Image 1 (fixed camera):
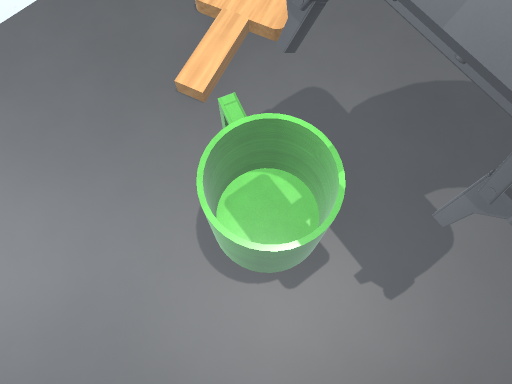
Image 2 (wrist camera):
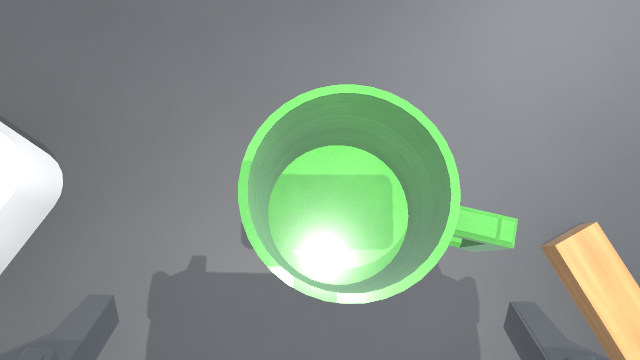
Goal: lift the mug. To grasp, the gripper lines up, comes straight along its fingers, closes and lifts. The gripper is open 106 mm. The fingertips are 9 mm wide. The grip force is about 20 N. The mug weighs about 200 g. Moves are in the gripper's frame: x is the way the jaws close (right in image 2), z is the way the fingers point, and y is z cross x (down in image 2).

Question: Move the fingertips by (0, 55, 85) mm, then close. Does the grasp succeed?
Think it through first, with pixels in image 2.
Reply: Open fingertips: (207, 281) and (417, 285)
Their height above the table: 9 mm
Way in: clear.
The fingers overlap it by 12 mm from their tips.
They only catch its edge, so the first finger pushes it aside.
Answer: No.
